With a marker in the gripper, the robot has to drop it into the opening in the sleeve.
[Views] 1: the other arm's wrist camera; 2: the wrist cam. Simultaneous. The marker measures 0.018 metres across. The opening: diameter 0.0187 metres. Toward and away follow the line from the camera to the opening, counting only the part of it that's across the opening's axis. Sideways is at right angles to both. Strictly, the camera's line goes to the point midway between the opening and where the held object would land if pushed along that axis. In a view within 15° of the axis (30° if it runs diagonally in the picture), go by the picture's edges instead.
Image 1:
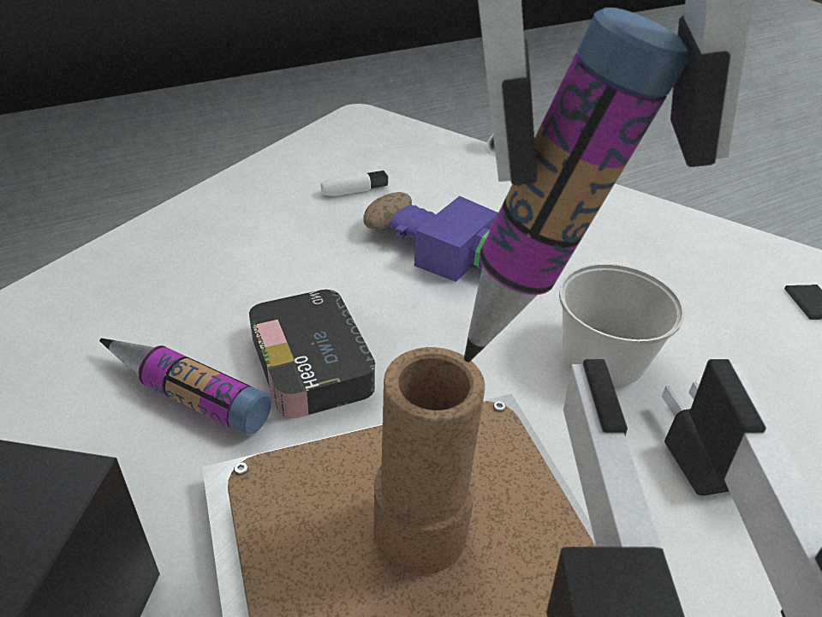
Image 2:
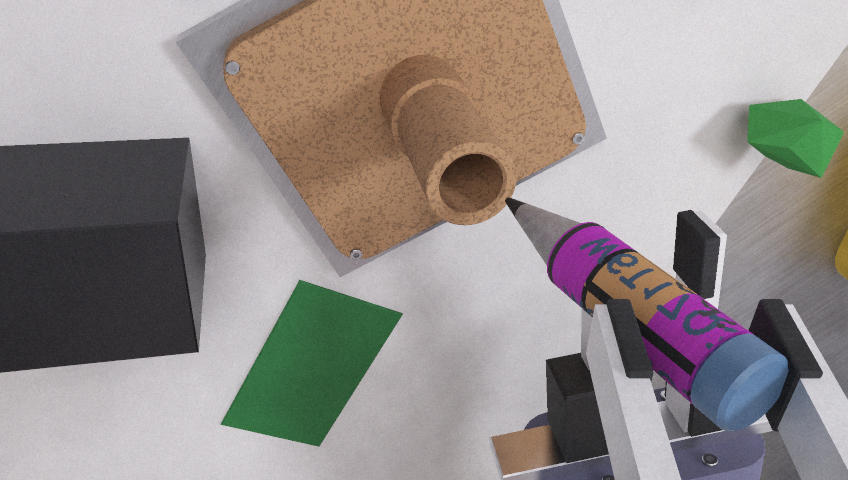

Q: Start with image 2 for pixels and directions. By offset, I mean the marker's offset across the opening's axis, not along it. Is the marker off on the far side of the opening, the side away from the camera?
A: Yes
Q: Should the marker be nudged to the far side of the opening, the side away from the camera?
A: No
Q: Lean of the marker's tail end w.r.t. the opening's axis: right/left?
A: right
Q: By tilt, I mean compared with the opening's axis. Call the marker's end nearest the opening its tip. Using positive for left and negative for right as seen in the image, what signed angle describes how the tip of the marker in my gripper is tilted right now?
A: 13.5°
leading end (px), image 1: (467, 359)
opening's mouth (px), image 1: (434, 380)
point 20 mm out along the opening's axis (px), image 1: (439, 323)
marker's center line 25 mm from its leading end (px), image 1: (506, 286)
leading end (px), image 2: (507, 200)
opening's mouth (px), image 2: (472, 185)
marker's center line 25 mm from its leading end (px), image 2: (562, 243)
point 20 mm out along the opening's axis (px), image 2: (492, 221)
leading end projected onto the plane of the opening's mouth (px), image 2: (497, 184)
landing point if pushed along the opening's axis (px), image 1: (463, 385)
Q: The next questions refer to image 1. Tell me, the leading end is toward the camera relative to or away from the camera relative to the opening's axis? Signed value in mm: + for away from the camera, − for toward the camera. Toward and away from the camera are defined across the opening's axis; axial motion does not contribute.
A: 0
